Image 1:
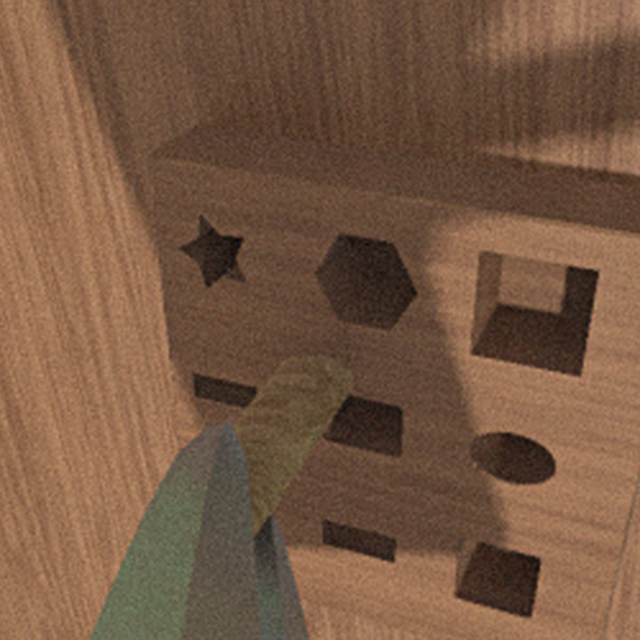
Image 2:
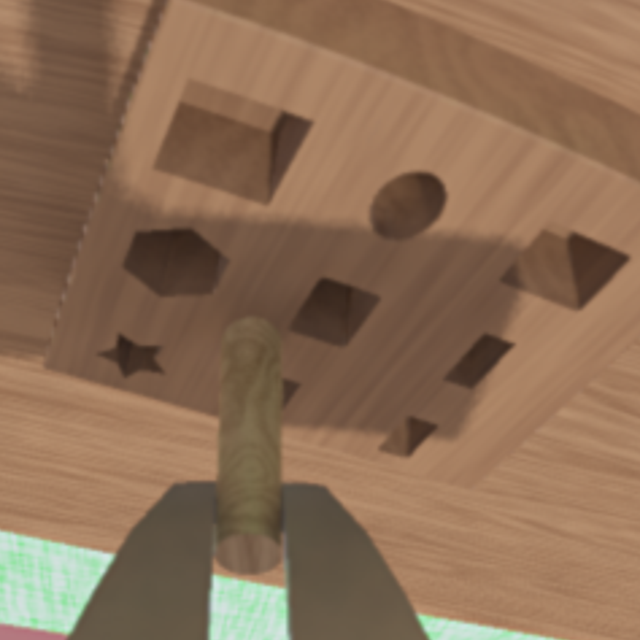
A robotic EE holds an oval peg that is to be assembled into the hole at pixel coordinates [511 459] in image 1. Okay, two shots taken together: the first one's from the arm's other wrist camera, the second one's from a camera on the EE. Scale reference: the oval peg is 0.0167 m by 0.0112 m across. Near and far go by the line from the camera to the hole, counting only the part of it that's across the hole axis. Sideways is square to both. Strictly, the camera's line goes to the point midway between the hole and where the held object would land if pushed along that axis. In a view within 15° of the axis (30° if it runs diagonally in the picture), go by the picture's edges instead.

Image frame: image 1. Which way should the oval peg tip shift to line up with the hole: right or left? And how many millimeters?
40.2 mm right
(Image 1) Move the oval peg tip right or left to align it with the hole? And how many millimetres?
40.2 mm right
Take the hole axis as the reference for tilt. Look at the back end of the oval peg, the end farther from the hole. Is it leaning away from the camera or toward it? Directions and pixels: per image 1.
Away
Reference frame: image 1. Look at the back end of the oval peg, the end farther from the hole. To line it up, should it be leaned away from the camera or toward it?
Toward it
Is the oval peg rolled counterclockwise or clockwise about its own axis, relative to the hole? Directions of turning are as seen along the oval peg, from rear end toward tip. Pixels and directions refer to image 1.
counterclockwise
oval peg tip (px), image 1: (314, 378)
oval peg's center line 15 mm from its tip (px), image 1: (281, 425)
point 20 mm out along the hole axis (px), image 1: (482, 519)
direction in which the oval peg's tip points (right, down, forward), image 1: [0.39, -0.64, 0.67]
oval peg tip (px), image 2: (251, 344)
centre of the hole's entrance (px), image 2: (407, 207)
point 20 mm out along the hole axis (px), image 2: (404, 297)
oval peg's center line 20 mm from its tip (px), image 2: (249, 437)
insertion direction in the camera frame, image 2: [0.06, -0.86, 0.50]
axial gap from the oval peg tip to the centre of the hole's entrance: 7.1 mm
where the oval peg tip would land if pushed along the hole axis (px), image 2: (255, 315)
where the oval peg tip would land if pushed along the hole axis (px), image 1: (328, 361)
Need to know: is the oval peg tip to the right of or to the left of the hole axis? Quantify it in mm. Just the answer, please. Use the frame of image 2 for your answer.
24.8 mm left
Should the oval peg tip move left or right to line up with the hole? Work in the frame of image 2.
right
